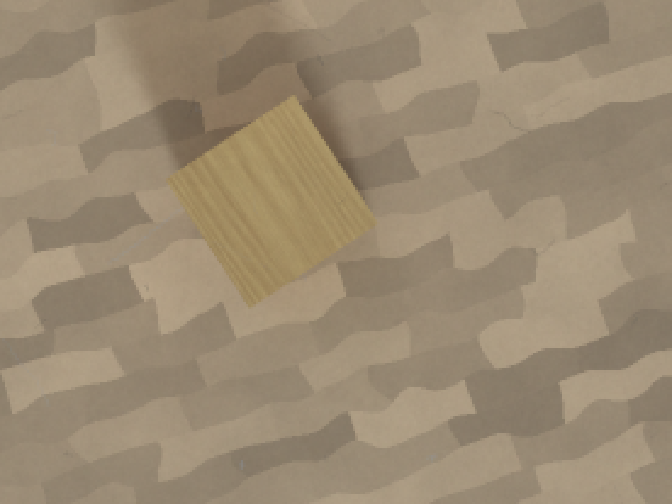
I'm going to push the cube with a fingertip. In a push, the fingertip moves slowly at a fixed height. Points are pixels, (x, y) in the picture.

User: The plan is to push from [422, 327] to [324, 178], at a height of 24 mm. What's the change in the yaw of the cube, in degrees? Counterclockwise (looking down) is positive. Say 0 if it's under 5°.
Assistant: 36

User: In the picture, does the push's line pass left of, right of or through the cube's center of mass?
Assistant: Right of it

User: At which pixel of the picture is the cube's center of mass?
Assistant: [275, 200]

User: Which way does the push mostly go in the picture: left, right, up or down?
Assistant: up
